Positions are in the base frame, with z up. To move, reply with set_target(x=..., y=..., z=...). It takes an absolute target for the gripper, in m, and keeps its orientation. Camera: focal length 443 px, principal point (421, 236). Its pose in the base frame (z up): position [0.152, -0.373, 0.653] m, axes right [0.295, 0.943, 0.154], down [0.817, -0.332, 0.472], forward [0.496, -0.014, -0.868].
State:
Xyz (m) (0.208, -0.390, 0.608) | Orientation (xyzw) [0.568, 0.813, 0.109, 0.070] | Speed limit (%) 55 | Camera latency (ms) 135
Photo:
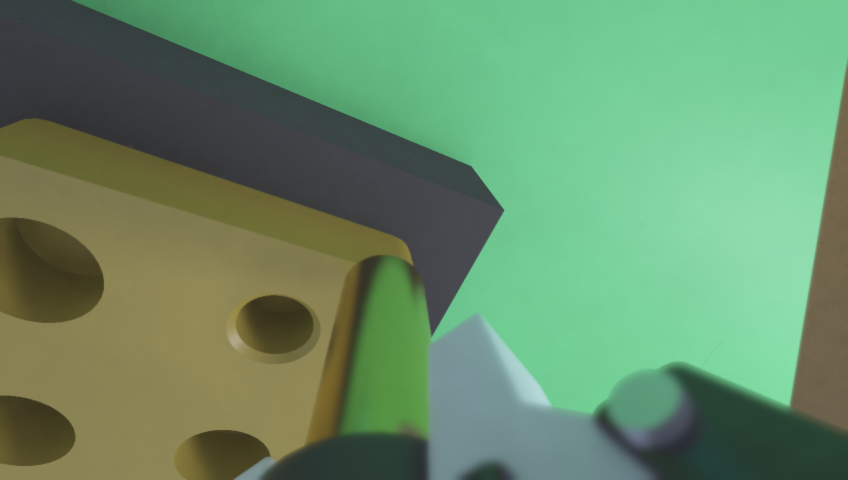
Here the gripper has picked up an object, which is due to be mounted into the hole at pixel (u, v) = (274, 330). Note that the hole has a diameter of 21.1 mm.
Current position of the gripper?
(0.208, -0.390, 0.608)
